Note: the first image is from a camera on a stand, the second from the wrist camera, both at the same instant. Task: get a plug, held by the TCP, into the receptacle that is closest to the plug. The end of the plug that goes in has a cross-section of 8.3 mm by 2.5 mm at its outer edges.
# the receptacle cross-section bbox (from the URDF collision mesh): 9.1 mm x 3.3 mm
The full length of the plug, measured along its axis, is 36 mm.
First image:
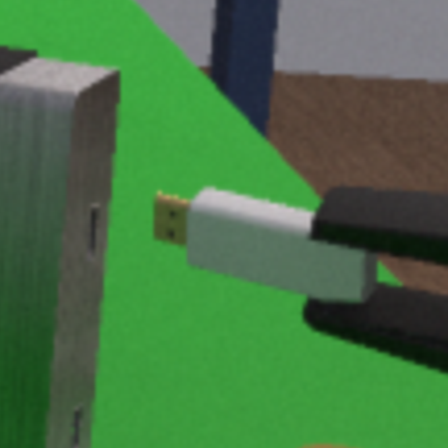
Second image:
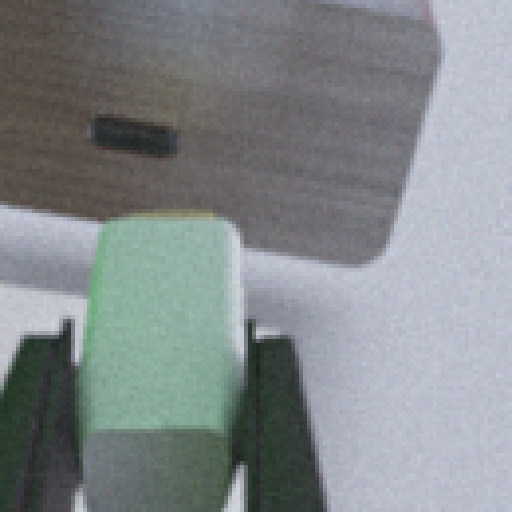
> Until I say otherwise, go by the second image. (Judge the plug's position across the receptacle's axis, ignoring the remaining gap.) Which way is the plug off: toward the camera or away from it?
Away from the camera, 2.4 mm.
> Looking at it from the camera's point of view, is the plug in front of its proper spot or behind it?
behind
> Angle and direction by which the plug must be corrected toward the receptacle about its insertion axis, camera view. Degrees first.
12° clockwise
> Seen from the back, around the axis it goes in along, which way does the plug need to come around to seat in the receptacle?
Clockwise
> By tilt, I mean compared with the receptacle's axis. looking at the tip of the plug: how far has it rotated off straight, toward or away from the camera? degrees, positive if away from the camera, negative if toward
+9°
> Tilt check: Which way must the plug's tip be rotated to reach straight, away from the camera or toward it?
The tip must be rotated 9° toward the camera.
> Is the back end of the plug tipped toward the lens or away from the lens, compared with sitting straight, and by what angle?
Toward the lens, 9°
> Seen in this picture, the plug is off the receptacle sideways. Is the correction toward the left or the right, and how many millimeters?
Toward the left, 4.0 mm
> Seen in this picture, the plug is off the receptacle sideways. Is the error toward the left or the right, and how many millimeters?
Toward the right, 4.0 mm
